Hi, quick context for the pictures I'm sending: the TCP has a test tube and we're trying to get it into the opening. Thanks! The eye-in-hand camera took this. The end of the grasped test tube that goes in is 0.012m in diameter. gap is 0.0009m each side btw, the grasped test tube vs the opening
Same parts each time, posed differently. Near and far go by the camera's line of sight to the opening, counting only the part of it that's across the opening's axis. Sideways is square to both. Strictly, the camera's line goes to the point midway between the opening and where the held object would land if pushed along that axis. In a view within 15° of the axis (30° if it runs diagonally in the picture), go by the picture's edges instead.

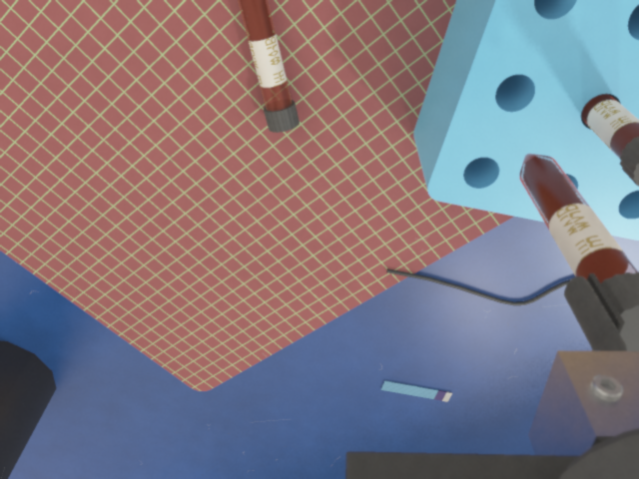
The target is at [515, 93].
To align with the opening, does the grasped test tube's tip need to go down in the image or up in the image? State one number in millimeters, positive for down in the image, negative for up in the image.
-12.4

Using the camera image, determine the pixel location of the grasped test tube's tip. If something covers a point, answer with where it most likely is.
[528, 157]

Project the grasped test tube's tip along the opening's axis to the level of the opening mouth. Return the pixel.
[509, 126]

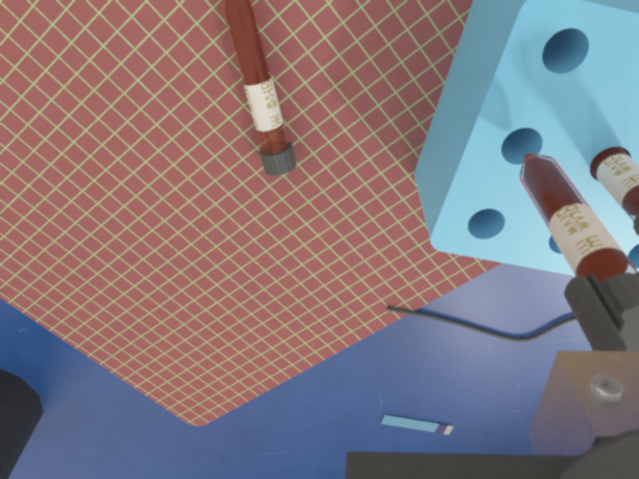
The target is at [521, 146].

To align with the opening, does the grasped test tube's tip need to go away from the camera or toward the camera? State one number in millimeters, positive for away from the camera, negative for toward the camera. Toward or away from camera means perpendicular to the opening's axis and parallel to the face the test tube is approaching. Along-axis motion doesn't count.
0.0

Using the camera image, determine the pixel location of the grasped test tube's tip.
[528, 157]

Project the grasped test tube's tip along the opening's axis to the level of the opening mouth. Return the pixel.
[521, 146]

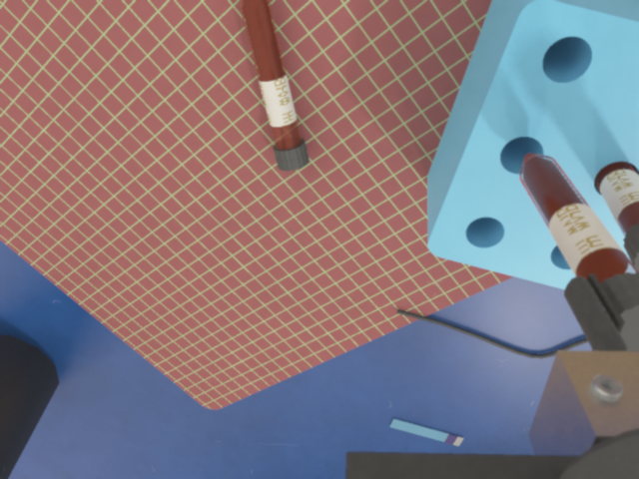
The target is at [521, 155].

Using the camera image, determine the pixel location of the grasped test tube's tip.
[528, 157]

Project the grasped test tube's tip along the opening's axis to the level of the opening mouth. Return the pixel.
[527, 153]
